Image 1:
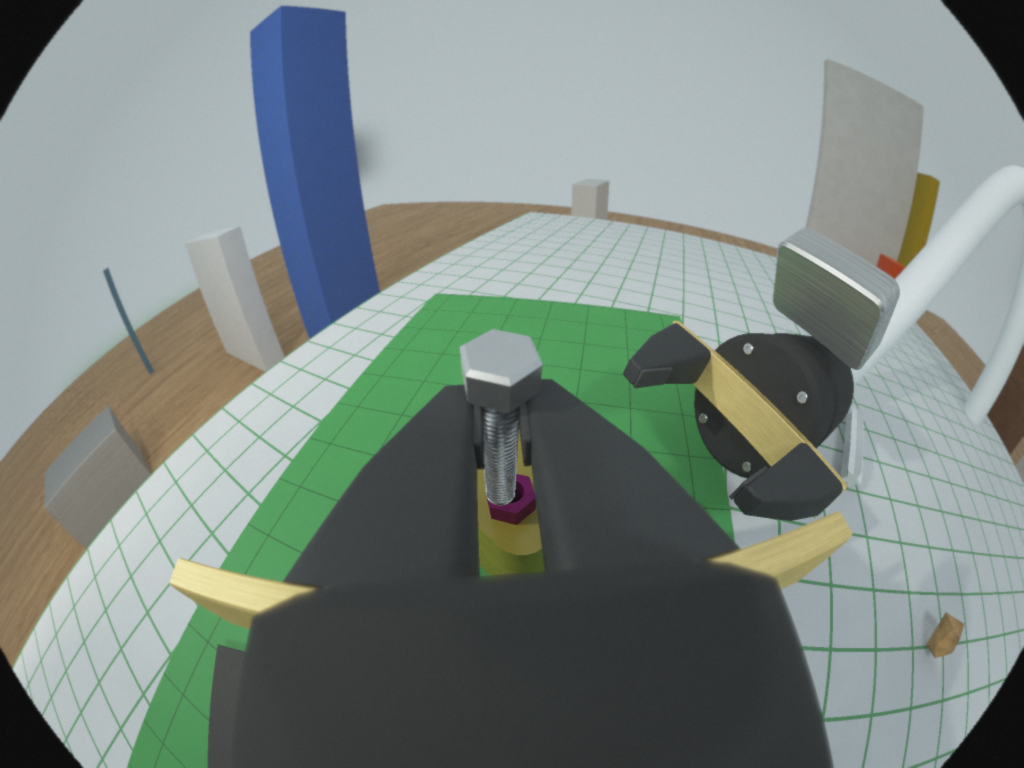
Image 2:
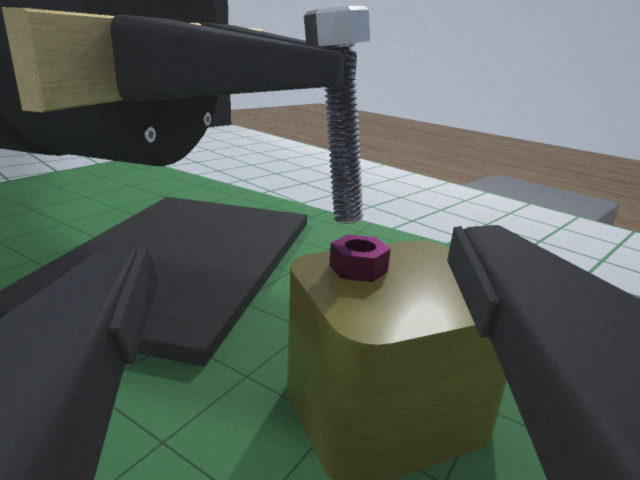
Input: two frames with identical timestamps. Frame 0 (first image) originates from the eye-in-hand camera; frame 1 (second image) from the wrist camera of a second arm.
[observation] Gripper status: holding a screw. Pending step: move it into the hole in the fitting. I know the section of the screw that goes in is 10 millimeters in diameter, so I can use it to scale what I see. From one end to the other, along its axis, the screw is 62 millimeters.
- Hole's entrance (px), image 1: (510, 491)
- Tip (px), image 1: (500, 493)
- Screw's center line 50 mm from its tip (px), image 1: (500, 390)
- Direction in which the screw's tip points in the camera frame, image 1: [-0.02, 0.70, 0.71]
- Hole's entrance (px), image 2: (360, 245)
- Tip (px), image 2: (348, 218)
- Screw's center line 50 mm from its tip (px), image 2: (338, 53)
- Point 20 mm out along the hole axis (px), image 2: (366, 185)
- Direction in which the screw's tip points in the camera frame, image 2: [0.08, 0.91, 0.40]
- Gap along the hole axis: 7.2 mm
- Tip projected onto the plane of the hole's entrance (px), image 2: (346, 239)
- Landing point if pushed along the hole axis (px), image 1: (501, 504)
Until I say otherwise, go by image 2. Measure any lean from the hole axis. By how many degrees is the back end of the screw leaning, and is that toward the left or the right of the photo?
7°, toward the left.
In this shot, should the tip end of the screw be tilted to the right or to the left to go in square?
It should be tilted to the left.
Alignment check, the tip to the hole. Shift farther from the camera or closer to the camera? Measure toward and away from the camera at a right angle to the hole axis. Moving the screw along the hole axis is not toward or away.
Closer
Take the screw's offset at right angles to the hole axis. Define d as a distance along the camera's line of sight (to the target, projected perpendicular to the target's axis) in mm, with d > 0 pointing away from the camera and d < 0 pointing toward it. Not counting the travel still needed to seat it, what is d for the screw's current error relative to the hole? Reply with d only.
4.4
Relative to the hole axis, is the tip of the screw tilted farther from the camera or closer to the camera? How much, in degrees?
Farther, 1 degree
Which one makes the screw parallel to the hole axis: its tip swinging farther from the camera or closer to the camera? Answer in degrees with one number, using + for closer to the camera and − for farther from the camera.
1
